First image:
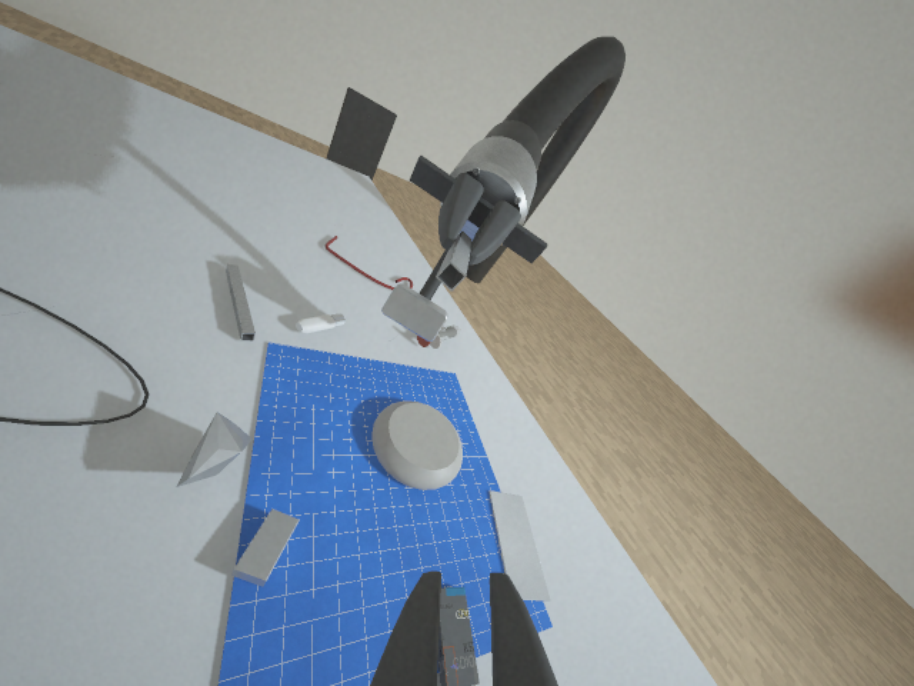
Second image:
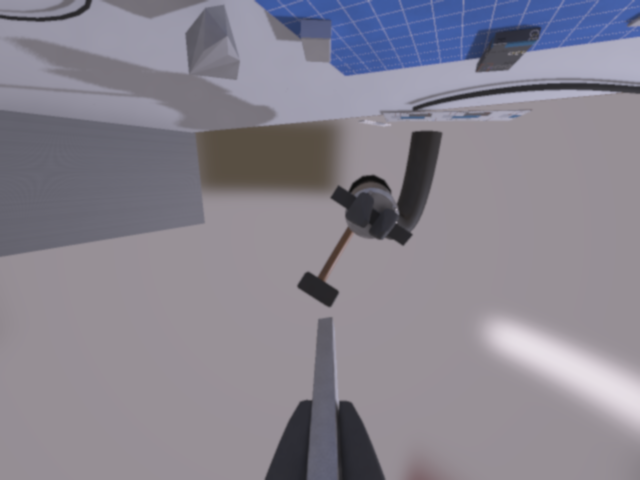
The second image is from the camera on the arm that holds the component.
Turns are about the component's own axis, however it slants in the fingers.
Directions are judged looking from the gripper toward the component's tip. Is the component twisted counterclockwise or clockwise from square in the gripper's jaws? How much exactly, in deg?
counterclockwise, 10.6°
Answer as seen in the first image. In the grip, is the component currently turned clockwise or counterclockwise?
clockwise
